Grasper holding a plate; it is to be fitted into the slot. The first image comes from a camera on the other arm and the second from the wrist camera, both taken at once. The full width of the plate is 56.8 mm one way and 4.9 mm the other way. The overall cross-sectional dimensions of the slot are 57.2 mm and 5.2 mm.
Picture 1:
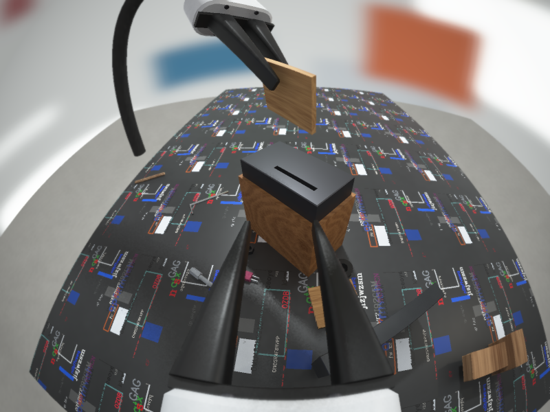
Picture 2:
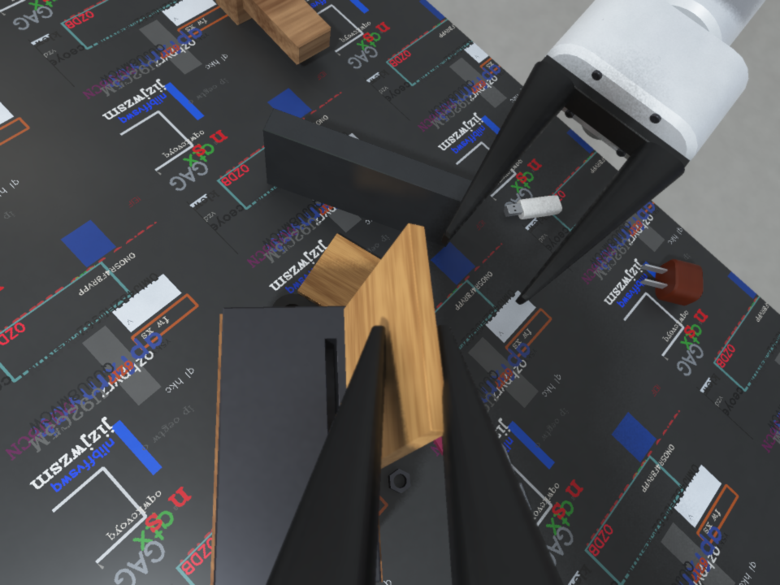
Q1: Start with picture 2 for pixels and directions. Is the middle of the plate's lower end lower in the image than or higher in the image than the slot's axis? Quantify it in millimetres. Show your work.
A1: Leading end at (353, 387), slot at (332, 401)
Gap along the axis ≈ 62.6 mm
Pushed straight in, it lands at (337, 410)
Its miss has a component of 8.5 px down in the image
Scale that way ≈ 2.32 px/mm
Offset = 8.5 / 2.32 = 3.7 mm
So: 3.7 mm lower
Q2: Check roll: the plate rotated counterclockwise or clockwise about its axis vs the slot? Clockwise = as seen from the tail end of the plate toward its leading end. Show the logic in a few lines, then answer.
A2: Across its leading end, its midline runs from (350, 310) to (356, 477)
Matched to the slot, that would run from (346, 309) to (361, 477)
So it's rolled about 3° clockwise
So: Clockwise
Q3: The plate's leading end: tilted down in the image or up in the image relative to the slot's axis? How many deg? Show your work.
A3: Leading end at (353, 387)
50 mm back along its center line: (422, 321)
If it were straight, that would be at (376, 353)
The difference has a component of 36.7 px up in the image
At about 3.96 px/mm, that's 36.7 / 3.96 = 9.3 mm
Its tail end leans asin(9.3 / 50) = 11° that way, so its leading end points down in the image
So: 11° down
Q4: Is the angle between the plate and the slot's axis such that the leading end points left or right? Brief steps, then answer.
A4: Leading end at (353, 387)
50 mm back along its center line: (422, 321)
If it were straight, that would be at (376, 353)
The difference has a component of 48.4 px right
At about 4.0 px/mm, that's 48.4 / 4.0 = 12.1 mm
Its tail end leans asin(12.1 / 50) = 14° that way, so its leading end points left
So: Left
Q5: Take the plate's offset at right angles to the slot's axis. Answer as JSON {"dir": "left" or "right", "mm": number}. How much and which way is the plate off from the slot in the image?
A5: {"dir": "right", "mm": 2.0}
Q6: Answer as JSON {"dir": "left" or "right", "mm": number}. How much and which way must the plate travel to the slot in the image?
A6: {"dir": "left", "mm": 2.0}
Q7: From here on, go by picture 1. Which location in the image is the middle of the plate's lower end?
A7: (289, 119)
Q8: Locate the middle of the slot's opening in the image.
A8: (294, 177)
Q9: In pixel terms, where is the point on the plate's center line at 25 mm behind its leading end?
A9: (287, 95)
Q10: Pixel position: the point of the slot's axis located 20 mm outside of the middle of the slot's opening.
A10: (294, 160)
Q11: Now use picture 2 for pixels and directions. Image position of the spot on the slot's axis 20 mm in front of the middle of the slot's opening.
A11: (336, 395)
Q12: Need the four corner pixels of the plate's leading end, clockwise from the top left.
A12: (343, 309), (356, 311), (364, 478), (348, 477)
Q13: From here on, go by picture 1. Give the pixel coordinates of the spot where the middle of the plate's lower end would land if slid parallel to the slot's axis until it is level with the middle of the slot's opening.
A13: (290, 176)
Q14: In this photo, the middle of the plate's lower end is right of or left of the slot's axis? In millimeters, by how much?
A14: 4.0 mm left
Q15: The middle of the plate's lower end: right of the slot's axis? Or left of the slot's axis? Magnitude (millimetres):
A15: 4.0 mm left
